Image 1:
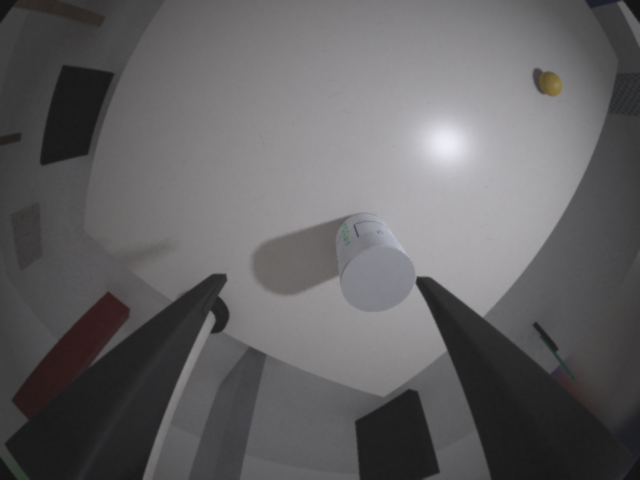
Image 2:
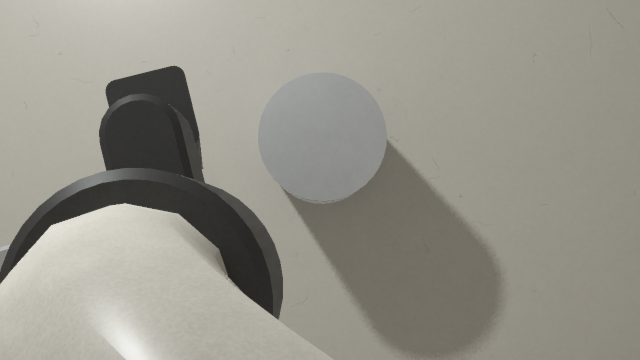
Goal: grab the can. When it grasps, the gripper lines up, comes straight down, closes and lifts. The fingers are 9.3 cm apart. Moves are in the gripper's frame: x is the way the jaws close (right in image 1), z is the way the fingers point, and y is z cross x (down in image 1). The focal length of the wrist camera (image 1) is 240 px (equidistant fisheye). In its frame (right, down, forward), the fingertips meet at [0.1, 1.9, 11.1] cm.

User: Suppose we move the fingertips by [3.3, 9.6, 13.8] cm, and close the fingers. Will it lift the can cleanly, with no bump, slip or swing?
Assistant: No

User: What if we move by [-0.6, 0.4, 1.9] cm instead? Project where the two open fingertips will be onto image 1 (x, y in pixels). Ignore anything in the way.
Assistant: [230, 265] and [394, 268]

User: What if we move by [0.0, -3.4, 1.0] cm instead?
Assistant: [224, 204] and [420, 207]

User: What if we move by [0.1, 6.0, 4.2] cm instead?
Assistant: [261, 314] and [383, 316]
